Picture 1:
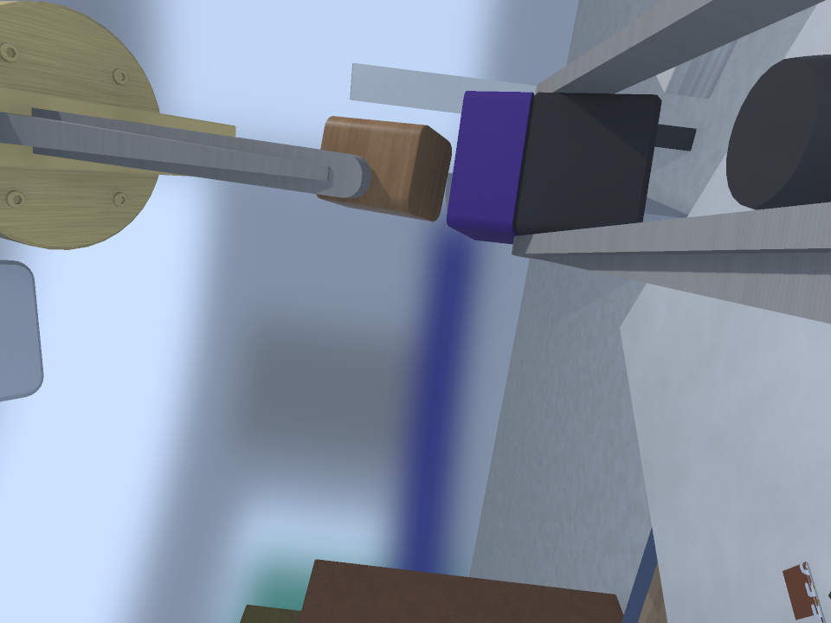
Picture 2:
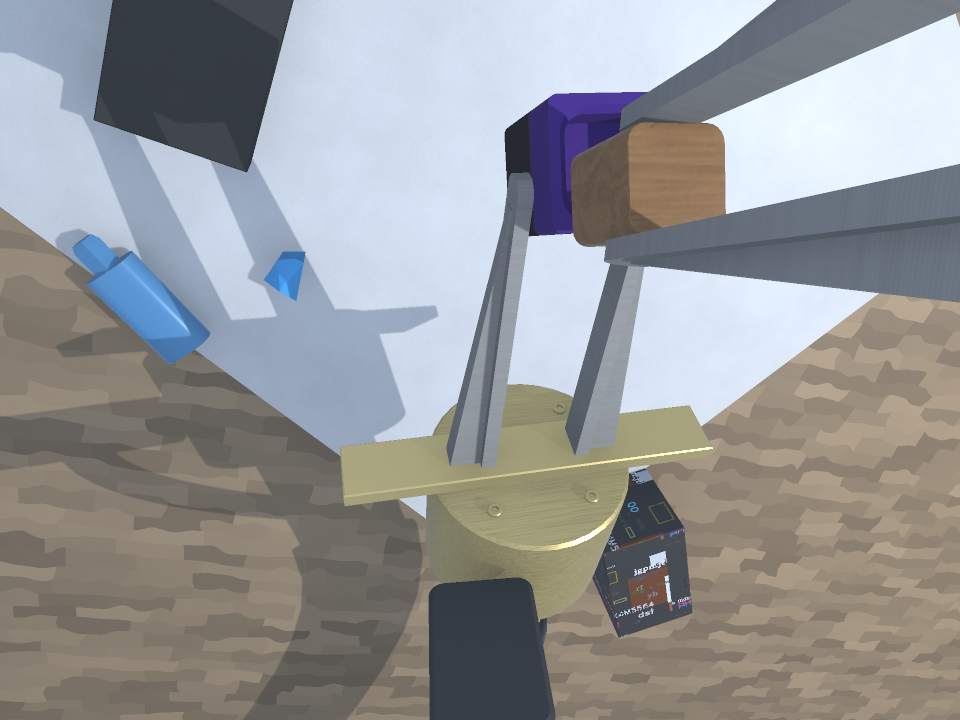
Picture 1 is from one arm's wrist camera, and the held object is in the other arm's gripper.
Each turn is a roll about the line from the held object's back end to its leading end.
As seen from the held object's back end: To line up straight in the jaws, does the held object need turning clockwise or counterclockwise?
Clockwise
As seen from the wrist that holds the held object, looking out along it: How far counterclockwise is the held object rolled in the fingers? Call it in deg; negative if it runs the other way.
9
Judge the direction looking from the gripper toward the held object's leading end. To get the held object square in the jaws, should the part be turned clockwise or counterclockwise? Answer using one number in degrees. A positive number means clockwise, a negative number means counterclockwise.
9
